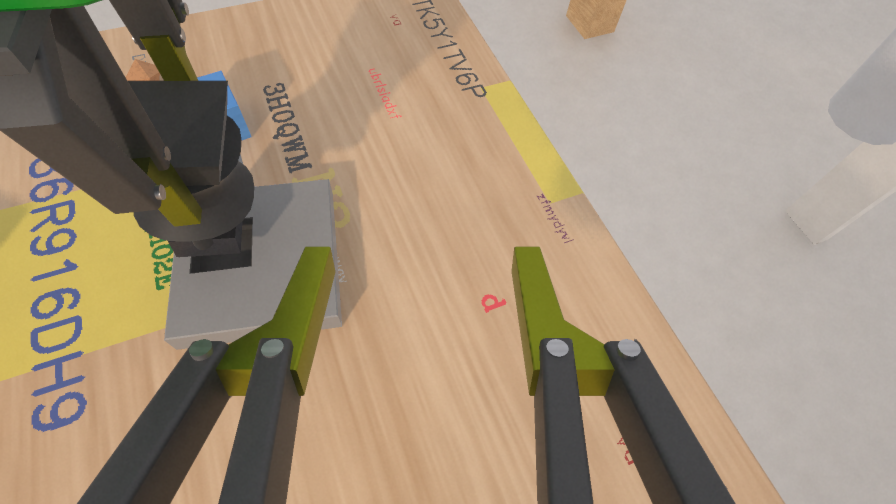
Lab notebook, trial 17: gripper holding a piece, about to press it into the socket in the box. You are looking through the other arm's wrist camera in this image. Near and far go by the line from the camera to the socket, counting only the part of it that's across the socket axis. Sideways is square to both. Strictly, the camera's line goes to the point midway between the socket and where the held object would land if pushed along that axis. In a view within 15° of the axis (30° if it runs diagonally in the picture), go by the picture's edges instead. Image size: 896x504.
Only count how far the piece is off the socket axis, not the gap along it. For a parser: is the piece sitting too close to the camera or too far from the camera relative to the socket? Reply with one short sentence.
It is too far from the camera.
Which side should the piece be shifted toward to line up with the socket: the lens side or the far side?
the lens side
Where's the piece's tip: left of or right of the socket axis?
left
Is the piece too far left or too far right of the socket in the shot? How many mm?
Left, 0.8 mm
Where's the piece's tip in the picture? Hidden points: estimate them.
(212, 232)
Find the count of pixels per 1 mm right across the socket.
2.2
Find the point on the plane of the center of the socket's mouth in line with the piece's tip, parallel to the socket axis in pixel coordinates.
(218, 241)
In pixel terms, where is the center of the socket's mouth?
(222, 244)
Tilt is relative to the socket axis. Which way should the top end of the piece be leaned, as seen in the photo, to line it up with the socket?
Left
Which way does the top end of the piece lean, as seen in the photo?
Right
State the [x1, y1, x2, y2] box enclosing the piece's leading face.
[179, 210, 242, 257]
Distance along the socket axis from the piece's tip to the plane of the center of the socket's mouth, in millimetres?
8.4 mm
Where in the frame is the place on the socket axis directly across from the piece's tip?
(216, 235)
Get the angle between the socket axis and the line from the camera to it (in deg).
36
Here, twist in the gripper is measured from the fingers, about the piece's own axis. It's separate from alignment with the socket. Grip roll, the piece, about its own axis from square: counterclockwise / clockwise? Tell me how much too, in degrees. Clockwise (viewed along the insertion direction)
0 degrees
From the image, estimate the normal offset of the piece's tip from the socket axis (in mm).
2.7
